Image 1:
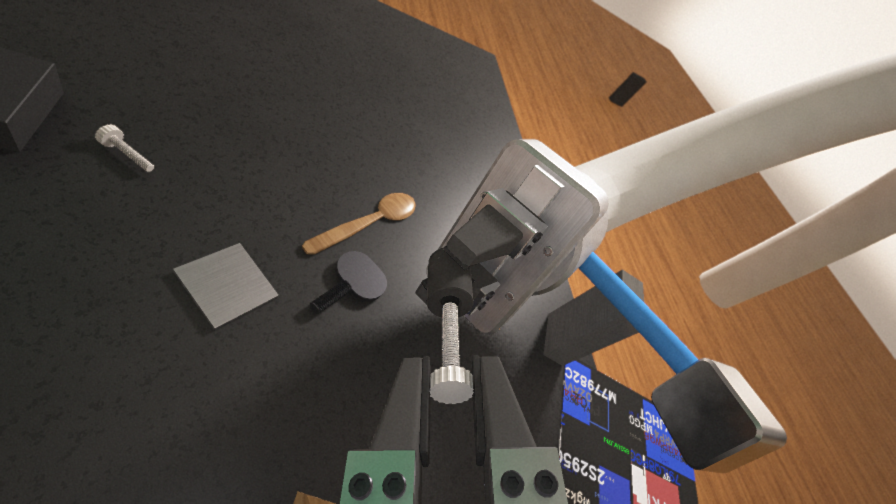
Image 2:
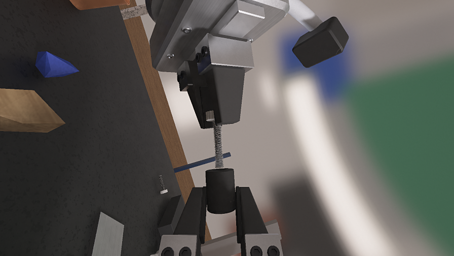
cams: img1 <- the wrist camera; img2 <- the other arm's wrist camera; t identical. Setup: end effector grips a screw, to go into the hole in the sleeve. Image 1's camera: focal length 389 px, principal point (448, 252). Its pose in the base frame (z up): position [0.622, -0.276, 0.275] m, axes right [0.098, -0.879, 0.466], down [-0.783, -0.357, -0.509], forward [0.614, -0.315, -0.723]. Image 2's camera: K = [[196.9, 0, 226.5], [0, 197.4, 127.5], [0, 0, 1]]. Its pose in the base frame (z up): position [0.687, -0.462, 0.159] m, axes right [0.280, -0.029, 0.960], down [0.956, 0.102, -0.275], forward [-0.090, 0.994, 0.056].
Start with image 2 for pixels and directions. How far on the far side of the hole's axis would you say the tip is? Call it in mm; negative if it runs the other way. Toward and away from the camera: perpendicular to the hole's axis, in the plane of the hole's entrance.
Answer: 0

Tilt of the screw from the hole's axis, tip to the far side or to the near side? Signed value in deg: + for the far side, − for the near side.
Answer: 0.0
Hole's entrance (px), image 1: (450, 304)
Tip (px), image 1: (450, 307)
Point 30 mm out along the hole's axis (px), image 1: (451, 371)
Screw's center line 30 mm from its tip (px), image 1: (451, 375)
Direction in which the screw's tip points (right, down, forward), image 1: [-0.01, -0.65, 0.76]
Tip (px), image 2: (219, 167)
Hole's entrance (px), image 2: (219, 169)
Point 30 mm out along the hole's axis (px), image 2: (217, 123)
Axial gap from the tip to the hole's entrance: 2 mm
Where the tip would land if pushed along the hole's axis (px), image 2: (219, 169)
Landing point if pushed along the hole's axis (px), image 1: (450, 304)
